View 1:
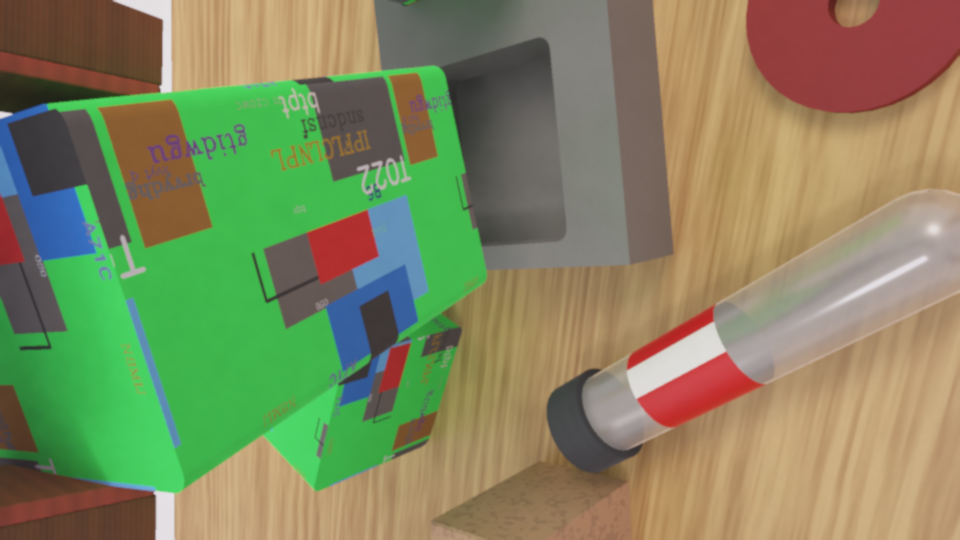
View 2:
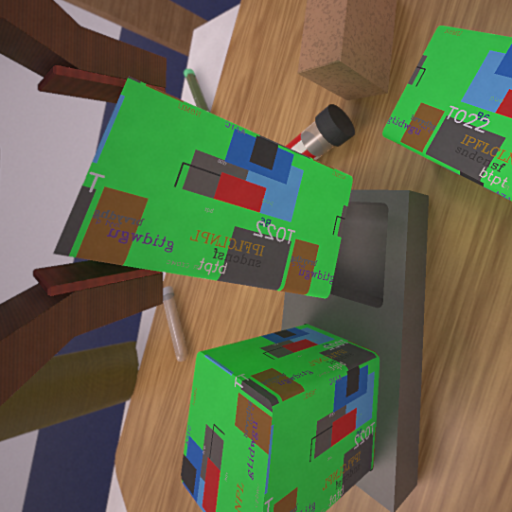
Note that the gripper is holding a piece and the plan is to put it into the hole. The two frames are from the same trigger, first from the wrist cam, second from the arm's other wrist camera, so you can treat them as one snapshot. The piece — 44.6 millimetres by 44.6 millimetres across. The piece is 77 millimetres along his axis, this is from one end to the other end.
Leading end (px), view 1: (376, 192)
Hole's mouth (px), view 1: (481, 152)
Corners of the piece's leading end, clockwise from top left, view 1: (272, 106), (442, 63), (489, 285), (323, 297)
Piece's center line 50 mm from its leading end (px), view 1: (190, 257)
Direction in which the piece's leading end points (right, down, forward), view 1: [0.45, -0.29, 0.84]
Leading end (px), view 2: (306, 230)
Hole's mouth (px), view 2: (343, 248)
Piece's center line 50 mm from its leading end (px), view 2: (185, 194)
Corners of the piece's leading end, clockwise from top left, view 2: (290, 181), (354, 174), (328, 300), (266, 276)
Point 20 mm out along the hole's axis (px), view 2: (316, 248)
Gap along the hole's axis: 31.3 mm
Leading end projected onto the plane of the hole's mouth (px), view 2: (351, 232)
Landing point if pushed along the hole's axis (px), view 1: (473, 186)

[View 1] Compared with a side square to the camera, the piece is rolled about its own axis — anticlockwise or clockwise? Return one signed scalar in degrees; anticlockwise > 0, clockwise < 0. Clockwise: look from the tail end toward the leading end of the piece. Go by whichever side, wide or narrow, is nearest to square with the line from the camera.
-8

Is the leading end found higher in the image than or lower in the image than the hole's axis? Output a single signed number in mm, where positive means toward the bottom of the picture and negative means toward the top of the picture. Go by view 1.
8.2

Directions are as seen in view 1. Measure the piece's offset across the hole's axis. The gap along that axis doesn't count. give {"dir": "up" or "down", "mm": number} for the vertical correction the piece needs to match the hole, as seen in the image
{"dir": "up", "mm": 8.2}

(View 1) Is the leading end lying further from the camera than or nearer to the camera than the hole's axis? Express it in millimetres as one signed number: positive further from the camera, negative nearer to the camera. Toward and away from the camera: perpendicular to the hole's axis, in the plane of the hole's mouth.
2.7

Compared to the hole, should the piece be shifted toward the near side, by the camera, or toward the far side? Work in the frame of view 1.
Toward the near side, 2.7 mm.

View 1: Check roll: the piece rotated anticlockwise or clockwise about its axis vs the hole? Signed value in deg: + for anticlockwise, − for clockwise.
0

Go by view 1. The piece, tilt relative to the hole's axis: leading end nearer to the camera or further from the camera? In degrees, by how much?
Further, 13°

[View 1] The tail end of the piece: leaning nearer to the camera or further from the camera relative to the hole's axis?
Nearer

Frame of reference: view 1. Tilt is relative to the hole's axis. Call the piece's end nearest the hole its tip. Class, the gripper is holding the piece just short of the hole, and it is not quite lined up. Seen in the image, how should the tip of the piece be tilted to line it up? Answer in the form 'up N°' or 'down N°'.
down 9°

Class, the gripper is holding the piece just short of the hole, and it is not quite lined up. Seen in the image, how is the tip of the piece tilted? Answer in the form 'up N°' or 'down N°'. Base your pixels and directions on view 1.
up 9°
